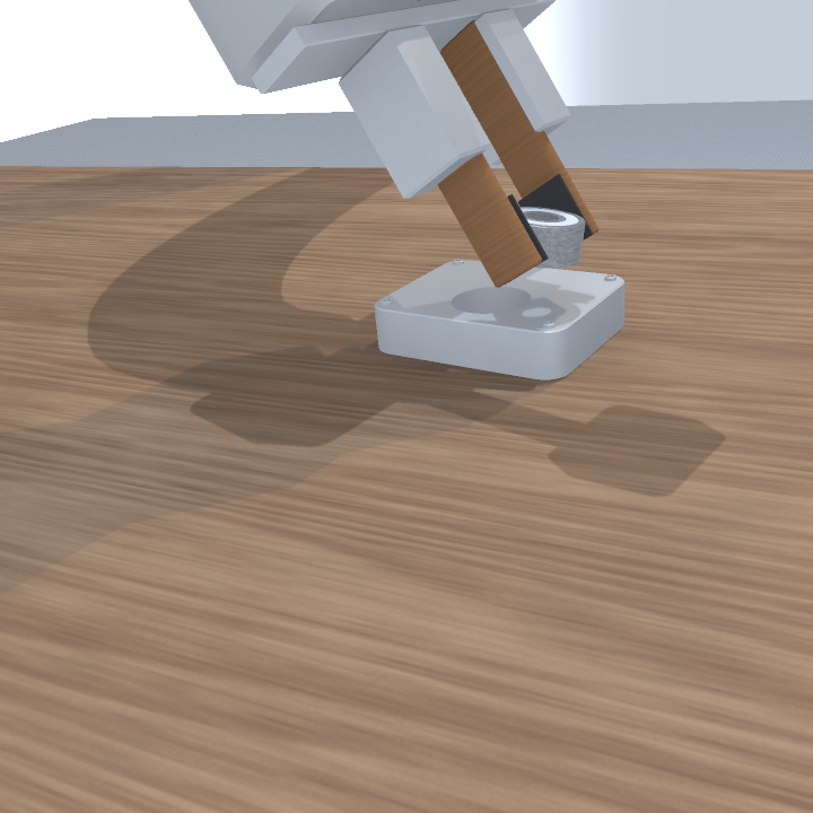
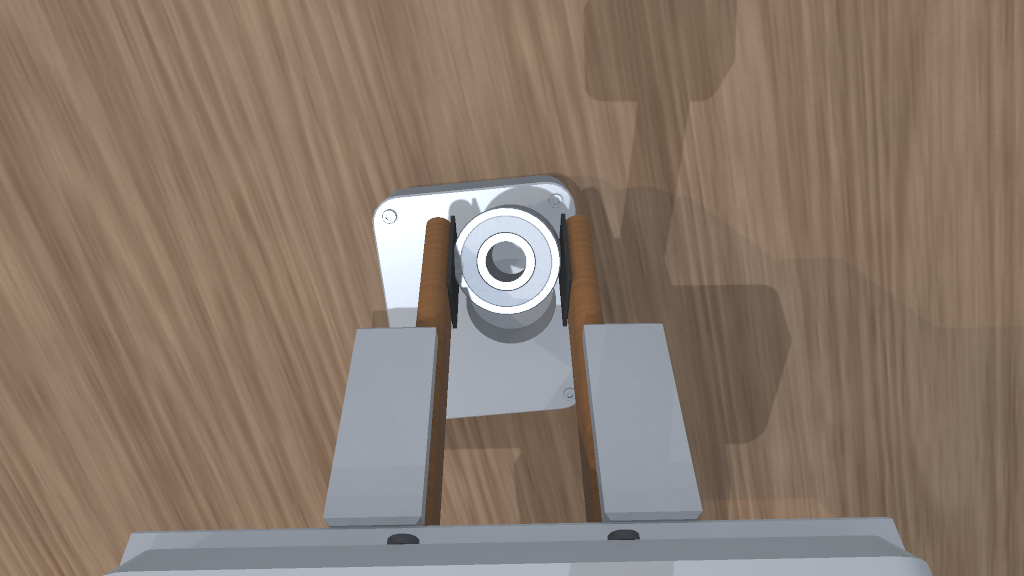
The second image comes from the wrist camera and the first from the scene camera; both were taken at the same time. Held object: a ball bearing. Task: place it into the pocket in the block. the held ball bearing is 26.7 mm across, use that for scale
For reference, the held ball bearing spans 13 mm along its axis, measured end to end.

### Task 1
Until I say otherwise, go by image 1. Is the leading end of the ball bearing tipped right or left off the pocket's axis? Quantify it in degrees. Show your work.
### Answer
Leading end at [537, 256]
10 mm back along its center line: [541, 225]
If it were straight, that would be at [536, 225]
The difference has a component of 5.0 px right
At about 3.23 px/mm, that's 5.0 / 3.23 = 1.5 mm
Its back end leans asin(1.5 / 10) = 9° that way, so its leading end points left
Answer: Left, 9°
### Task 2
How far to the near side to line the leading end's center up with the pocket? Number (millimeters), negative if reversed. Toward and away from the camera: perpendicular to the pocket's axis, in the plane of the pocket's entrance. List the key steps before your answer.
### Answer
Image 1: leading end at [537, 256], pocket at [490, 299]
Image 2: leading end at [511, 255], pocket at [511, 301]
Let g be the gap along the axis, d the offset away from image 1's camera, and s the offset to the right in image 1
s ≈ 15.7 mm
In image 1 it looks 12.8 mm out along the axis: 0.94 g + 0.33 d - 0.01 s = 12.8
In image 2 it looks 0.3 mm across the axis (right is positive): -0.84 d - 0.54 s = 0.3
Solving: g = 17.5 mm, d = -10.5 mm
Answer: -10.5
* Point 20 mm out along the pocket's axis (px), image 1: [487, 242]
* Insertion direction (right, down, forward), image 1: [0.09, 0.90, 0.44]
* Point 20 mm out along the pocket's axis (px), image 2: [511, 325]
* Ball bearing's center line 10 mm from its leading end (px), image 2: [507, 260]
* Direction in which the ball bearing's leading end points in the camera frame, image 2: [0.10, -0.19, 0.98]
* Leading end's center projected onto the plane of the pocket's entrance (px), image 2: [510, 240]
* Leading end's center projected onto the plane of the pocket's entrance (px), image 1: [539, 307]
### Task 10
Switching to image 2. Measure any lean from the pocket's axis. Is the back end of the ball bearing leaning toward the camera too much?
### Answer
Yes
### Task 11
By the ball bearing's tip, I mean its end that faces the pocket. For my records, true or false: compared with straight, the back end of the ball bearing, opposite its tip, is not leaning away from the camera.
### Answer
True
